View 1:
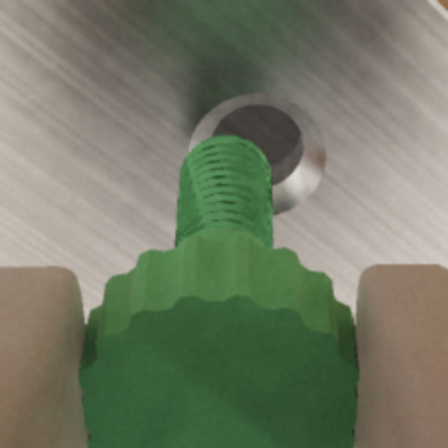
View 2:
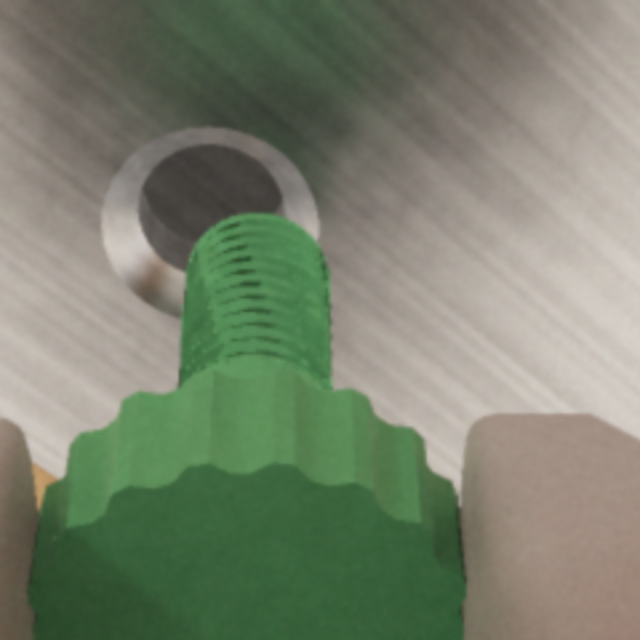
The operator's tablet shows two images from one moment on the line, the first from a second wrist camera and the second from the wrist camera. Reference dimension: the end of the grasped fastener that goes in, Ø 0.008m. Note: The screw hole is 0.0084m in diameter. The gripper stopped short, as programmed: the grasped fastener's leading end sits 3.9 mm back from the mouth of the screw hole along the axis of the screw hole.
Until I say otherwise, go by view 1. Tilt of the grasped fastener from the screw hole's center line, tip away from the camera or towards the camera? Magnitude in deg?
0 deg
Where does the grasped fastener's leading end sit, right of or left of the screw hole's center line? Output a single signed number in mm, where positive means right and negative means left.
-2.7
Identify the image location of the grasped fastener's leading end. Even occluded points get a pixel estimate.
(225, 175)
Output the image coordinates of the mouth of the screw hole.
(257, 158)
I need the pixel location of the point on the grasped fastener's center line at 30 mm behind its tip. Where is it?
(220, 405)
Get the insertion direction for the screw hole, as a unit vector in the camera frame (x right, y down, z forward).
[0.00, -0.68, 0.73]
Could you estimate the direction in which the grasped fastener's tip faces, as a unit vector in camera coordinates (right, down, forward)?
[0.00, -0.68, 0.73]
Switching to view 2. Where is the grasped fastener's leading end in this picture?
(258, 274)
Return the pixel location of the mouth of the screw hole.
(210, 229)
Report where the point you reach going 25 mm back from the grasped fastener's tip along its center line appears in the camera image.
(250, 562)
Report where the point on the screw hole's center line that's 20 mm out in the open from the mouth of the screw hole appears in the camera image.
(197, 435)
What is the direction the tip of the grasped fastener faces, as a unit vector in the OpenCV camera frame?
[0.00, -0.68, 0.73]
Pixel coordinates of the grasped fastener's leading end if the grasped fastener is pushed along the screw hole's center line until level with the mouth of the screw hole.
(258, 239)
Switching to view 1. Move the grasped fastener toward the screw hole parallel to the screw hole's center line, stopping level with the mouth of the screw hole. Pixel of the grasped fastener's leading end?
(226, 152)
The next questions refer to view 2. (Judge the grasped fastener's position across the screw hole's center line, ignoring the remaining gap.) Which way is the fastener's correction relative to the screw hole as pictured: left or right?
Left
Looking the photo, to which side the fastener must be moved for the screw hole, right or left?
Left
